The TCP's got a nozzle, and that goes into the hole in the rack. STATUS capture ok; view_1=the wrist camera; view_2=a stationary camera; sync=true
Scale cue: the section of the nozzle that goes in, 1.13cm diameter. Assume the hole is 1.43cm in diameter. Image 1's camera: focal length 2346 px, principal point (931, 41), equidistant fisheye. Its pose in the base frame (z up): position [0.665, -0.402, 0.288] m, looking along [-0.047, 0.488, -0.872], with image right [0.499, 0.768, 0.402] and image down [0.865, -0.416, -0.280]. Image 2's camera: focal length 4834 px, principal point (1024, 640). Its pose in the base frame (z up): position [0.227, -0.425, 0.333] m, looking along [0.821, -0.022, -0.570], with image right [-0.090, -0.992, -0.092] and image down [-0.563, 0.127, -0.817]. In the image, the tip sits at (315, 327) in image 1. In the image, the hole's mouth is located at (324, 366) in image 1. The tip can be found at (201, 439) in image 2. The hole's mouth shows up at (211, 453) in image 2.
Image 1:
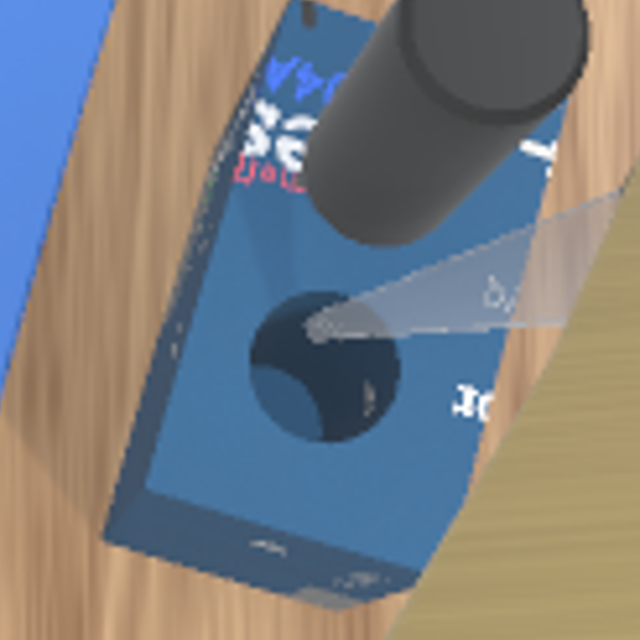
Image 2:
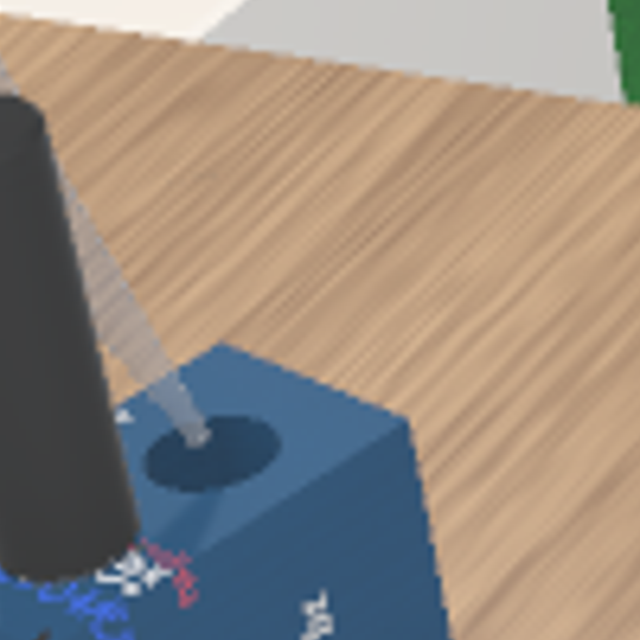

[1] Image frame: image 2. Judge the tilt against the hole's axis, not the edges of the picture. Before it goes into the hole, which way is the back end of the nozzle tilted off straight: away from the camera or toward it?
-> The back end is tilted 18° away from the camera.
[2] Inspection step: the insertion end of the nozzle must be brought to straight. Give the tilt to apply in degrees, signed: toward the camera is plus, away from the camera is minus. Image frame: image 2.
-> -18°
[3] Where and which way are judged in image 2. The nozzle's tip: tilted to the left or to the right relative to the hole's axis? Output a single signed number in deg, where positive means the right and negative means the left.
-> 22
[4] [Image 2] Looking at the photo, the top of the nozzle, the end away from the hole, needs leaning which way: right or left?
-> right
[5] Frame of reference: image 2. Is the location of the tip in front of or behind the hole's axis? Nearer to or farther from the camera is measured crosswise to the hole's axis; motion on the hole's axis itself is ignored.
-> in front
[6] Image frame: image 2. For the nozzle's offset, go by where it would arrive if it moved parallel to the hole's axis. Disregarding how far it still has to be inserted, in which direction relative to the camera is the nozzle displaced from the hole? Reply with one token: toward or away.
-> toward
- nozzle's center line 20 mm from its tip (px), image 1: (456, 295)
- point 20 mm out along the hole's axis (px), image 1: (362, 331)
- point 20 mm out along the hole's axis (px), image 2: (174, 286)
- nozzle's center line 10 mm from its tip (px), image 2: (145, 359)
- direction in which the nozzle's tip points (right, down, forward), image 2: [0.51, 0.79, 0.33]
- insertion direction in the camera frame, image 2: [0.09, 0.82, 0.57]
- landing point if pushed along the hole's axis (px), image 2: (208, 470)
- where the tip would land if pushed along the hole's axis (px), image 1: (308, 334)
